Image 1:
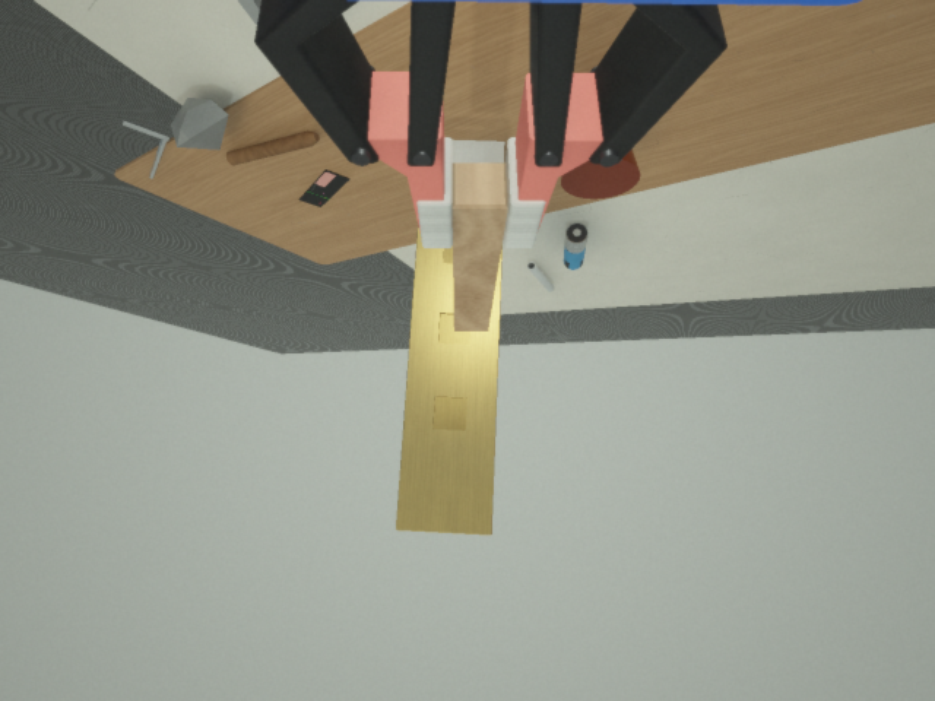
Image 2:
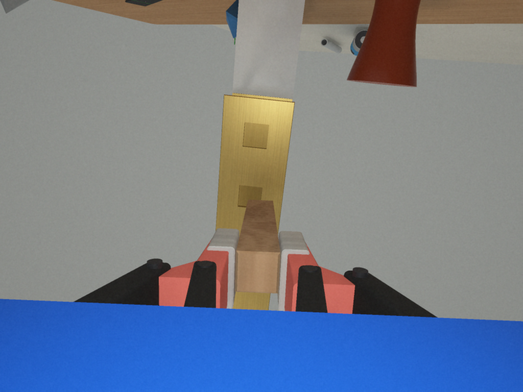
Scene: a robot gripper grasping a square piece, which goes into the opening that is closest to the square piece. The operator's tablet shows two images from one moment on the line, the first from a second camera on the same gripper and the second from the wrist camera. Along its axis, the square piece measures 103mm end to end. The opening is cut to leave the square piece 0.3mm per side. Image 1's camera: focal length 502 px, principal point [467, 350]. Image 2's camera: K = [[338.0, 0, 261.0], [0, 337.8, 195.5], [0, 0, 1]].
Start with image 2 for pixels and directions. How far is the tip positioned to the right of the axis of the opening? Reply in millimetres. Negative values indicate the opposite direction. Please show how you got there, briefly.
Tip at [260, 212], opening at [249, 197]
Gap along the axis ≈ 28.0 mm
Pushed straight in, it lands at [261, 198]
Its miss has a component of 12.1 px to the right
Scale that way ≈ 1.31 px/mm
Offset = 12.1 / 1.31 = 9.2 mm
=> +9.2

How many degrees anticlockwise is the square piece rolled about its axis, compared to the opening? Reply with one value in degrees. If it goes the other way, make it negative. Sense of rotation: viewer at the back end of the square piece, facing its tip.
+3

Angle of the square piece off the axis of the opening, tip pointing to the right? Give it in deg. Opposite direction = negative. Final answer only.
-1

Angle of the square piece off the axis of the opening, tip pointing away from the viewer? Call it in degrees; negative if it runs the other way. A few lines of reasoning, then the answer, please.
If it were straight, the square piece would be seen about 21° from end-on
It's seen about 13° from end-on
Its back end leans 21 - 13 = 8° toward the viewer, so its tip points away from the viewer
=> +8
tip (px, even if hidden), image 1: [470, 316]
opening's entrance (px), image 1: [454, 328]
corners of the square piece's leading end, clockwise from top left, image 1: [455, 302], [485, 302], [486, 330], [455, 330]
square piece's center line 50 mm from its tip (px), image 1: [474, 267]
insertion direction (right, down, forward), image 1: [0.02, 0.20, 0.98]
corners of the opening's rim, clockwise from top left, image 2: [239, 184], [262, 187], [260, 209], [237, 206]
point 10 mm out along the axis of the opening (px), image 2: [248, 201]
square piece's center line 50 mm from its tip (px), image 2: [259, 233]
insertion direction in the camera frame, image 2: [0.05, -0.32, 0.95]
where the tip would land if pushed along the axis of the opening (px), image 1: [471, 329]

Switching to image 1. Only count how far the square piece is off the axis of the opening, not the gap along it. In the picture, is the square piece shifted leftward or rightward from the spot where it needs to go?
It's shifted rightward.
